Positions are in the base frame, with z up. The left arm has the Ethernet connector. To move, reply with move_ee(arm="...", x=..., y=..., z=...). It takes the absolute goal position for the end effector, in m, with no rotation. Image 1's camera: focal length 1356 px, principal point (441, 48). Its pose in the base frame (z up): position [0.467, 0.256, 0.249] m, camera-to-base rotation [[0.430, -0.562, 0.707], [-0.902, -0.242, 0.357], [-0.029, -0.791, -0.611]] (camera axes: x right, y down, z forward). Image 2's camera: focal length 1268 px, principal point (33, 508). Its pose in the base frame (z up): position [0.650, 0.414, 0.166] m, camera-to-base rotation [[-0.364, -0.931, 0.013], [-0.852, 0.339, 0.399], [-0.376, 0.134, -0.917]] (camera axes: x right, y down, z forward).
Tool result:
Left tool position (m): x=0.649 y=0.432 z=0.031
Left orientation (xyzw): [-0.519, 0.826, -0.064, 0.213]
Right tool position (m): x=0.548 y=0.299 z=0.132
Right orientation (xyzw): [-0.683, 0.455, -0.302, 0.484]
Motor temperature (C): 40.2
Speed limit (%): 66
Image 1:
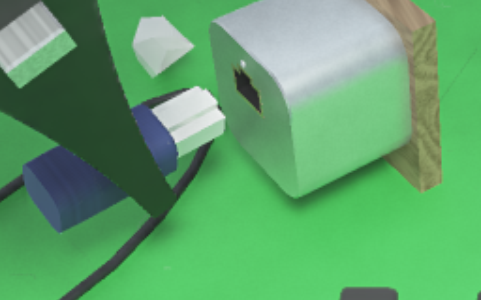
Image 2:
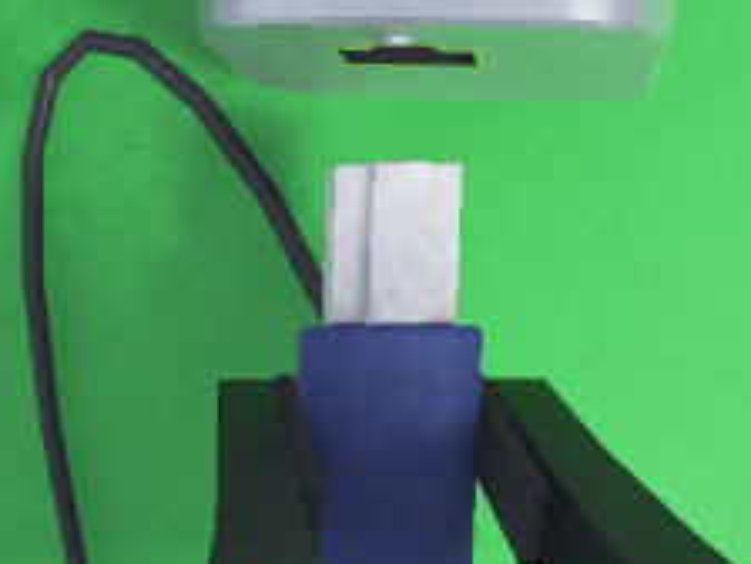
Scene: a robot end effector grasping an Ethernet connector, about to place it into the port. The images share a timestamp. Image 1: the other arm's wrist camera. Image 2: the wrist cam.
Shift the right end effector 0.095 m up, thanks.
move_ee(arm="right", x=0.548, y=0.299, z=0.227)
